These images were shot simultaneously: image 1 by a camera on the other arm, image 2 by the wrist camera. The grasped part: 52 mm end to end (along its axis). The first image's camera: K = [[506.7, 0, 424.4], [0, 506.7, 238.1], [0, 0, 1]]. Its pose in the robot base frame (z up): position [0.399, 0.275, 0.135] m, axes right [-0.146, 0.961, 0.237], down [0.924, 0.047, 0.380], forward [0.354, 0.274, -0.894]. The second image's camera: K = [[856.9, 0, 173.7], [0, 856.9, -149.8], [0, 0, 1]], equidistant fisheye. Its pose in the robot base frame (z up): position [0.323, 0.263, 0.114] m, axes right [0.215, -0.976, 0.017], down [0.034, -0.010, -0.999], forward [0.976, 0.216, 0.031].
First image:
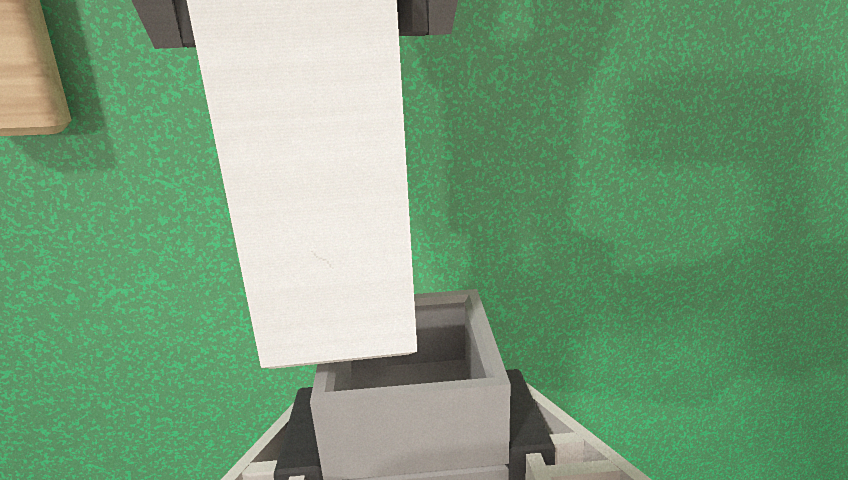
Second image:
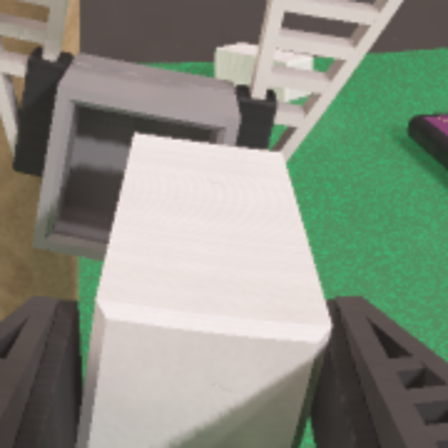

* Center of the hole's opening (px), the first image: (407, 336)
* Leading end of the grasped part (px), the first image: (343, 325)
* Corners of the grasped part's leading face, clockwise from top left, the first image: (290, 301), (399, 291), (408, 354), (272, 368)
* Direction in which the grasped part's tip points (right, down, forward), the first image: [0.04, 0.92, 0.38]
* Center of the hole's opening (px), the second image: (133, 186)
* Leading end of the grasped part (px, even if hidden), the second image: (197, 207)
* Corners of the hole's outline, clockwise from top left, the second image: (73, 106), (218, 132), (191, 261), (51, 235)
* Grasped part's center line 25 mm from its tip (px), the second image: (197, 285)
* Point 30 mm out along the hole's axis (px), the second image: (117, 275)
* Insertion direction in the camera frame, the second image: [0.02, 0.02, 1.00]
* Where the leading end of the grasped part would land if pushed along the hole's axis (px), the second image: (197, 200)
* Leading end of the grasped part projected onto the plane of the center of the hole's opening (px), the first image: (345, 340)
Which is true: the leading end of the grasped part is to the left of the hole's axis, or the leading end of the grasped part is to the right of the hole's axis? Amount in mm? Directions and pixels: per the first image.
9.9 mm left
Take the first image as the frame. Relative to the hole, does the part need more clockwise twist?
Yes.
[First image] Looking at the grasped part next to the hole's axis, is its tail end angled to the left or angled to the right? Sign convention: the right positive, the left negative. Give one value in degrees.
0
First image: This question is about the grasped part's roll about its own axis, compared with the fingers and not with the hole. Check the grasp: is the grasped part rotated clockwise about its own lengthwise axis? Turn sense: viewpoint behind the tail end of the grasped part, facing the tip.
Yes
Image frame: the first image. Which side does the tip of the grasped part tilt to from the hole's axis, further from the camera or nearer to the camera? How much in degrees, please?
0 deg
